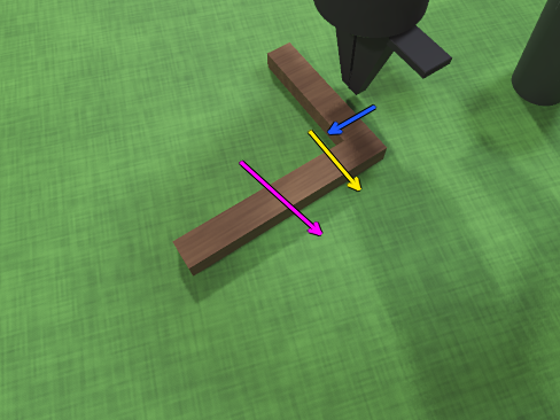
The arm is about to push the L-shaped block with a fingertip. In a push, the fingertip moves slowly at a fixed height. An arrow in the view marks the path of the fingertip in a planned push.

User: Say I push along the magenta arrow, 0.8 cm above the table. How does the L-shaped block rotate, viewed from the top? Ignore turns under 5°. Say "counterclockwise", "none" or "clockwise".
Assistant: counterclockwise
